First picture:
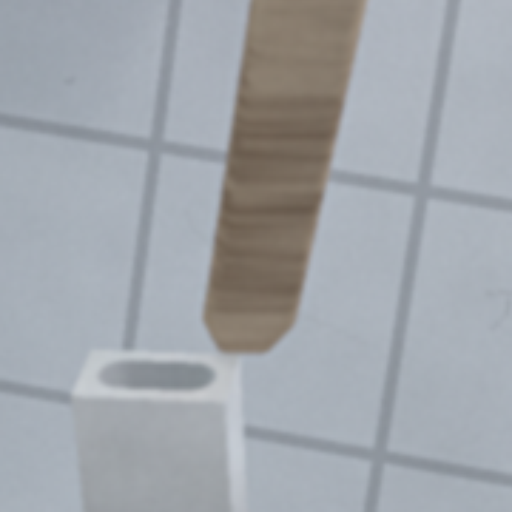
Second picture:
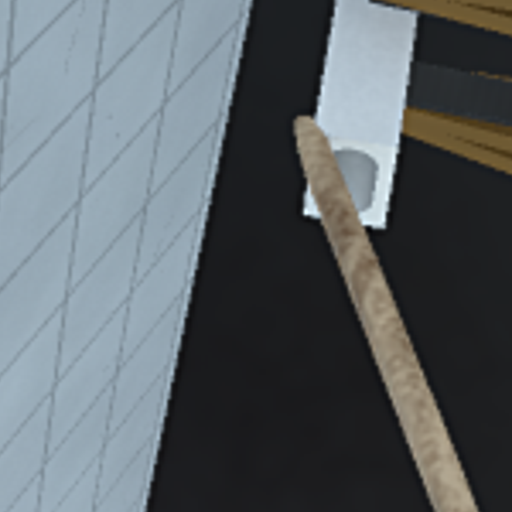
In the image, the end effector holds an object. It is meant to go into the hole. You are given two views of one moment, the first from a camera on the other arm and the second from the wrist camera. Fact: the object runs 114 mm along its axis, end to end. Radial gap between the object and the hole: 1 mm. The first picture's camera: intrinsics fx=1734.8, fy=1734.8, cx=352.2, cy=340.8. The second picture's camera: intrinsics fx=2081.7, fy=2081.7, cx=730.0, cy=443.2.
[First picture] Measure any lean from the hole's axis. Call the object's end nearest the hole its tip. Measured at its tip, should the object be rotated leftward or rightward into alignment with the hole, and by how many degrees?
Rightward, 7°
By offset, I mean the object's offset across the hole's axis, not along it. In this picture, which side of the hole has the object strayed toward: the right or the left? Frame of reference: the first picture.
It has strayed toward the right.
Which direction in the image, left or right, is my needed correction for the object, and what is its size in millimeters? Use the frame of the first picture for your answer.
Left, 8 mm
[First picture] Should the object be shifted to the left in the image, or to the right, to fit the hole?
It should be shifted to the left.
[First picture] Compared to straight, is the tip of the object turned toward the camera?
No
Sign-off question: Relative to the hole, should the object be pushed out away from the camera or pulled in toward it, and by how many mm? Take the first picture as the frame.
In toward the camera, 3 mm
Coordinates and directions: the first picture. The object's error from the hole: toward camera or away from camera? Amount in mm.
Away from camera, 3 mm.
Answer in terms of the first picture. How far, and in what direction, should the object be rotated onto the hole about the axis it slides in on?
15 degrees clockwise
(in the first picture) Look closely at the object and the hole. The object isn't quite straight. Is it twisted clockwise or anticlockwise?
anticlockwise
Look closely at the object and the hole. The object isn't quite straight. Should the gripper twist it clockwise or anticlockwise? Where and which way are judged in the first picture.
clockwise
